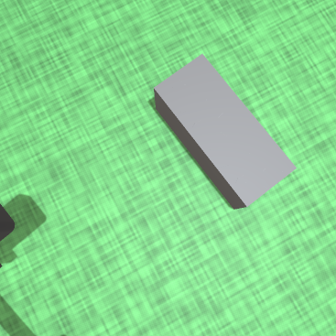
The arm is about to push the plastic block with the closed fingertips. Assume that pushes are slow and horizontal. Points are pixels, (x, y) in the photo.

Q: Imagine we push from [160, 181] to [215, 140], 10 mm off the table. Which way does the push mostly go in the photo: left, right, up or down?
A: right

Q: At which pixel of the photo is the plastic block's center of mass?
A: [218, 135]

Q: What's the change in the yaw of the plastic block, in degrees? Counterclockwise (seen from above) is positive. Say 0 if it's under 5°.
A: 0
